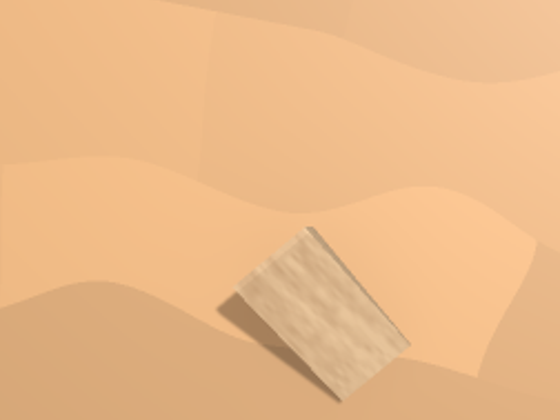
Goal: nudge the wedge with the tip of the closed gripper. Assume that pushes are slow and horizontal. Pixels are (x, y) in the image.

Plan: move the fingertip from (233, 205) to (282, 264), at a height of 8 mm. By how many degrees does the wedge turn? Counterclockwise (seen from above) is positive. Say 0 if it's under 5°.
0
